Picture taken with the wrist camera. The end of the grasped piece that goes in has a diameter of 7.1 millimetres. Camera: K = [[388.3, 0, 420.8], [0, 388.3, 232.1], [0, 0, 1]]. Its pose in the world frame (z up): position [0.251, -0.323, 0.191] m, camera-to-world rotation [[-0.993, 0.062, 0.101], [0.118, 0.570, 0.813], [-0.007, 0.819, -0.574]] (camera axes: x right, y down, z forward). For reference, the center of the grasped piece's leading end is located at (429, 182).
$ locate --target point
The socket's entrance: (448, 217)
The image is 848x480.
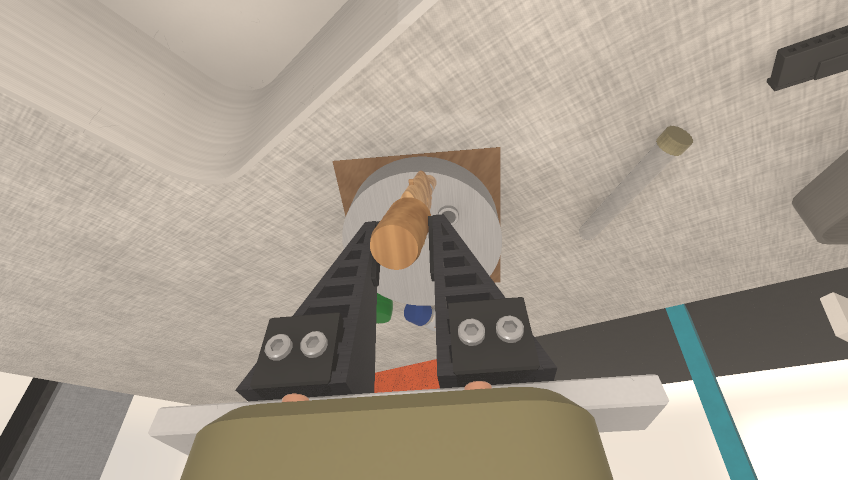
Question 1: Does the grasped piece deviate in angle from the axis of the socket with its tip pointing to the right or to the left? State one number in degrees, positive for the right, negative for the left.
+6

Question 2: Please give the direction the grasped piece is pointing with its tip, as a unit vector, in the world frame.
[-0.09, 0.54, -0.84]

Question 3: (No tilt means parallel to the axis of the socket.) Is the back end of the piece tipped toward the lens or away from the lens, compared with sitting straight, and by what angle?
Toward the lens, 9°

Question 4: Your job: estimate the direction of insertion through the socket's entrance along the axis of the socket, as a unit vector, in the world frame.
[0.00, 0.40, -0.92]

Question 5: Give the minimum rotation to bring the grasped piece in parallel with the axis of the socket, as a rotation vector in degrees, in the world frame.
[-10, -5, -2]

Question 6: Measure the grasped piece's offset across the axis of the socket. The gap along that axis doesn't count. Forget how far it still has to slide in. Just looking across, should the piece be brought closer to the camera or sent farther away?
farther away
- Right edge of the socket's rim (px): (455, 217)
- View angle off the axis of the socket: 30°
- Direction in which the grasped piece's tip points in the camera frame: [0.16, -0.38, 0.91]
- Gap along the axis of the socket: 18.1 mm
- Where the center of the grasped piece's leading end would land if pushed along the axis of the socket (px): (430, 167)
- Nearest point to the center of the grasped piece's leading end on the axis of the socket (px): (448, 235)
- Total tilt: 11°
